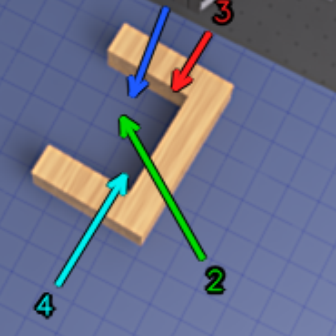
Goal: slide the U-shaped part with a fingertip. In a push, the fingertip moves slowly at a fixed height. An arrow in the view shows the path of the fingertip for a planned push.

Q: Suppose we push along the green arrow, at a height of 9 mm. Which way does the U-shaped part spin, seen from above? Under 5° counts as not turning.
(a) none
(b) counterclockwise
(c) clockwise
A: c
